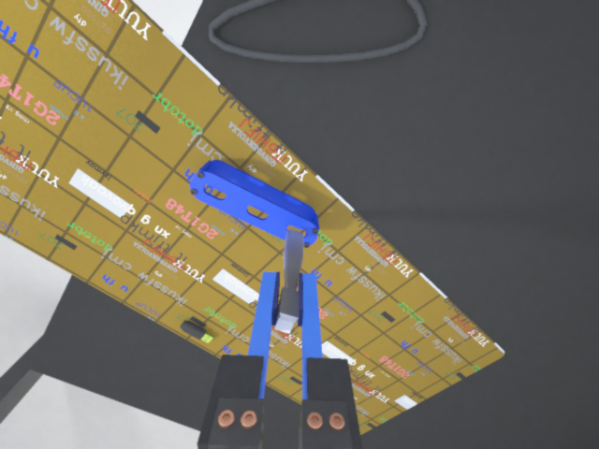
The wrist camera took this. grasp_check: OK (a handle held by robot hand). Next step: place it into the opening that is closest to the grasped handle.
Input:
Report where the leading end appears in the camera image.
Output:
x=295, y=232
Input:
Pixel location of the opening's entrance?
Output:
x=297, y=231
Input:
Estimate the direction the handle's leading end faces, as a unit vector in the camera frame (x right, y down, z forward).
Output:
[0.01, -0.39, 0.92]
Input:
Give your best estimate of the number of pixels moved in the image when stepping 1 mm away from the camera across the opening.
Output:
1.0
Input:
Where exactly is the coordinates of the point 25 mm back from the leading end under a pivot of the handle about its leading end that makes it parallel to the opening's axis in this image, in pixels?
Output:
x=294, y=247
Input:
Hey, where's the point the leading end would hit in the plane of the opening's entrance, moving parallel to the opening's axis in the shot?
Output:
x=295, y=232
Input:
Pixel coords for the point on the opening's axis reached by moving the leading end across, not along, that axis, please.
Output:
x=297, y=231
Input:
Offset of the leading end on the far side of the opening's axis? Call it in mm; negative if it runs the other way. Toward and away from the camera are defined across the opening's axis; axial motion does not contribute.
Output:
+1
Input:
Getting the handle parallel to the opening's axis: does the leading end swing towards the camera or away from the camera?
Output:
towards
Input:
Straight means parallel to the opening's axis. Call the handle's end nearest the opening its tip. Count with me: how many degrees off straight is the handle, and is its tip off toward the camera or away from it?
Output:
4.0 degrees, away from the camera.
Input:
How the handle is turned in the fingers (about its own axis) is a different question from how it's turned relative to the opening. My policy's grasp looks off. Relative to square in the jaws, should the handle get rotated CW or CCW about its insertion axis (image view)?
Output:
CCW
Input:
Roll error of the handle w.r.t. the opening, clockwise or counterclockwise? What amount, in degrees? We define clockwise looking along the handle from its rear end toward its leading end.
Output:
9.6° counterclockwise
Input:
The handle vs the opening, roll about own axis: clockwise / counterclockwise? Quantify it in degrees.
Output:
9.6° counterclockwise
